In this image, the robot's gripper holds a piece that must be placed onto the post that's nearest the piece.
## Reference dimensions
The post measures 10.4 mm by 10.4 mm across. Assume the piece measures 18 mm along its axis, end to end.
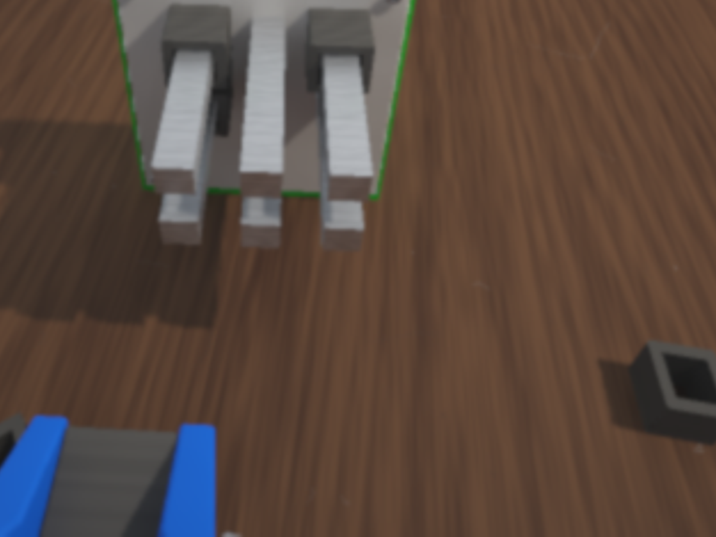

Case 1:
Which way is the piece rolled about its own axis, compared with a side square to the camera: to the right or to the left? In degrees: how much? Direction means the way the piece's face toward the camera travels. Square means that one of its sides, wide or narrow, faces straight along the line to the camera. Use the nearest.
Left, 10°
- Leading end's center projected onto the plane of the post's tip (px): (176, 179)
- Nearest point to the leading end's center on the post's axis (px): (124, 452)
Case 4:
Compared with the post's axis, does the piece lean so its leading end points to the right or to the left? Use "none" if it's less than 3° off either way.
none
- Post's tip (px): (173, 181)
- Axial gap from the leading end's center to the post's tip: 59.2 mm
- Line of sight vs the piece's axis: 72°
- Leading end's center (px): (128, 451)
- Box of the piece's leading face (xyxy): [64, 425, 186, 474]
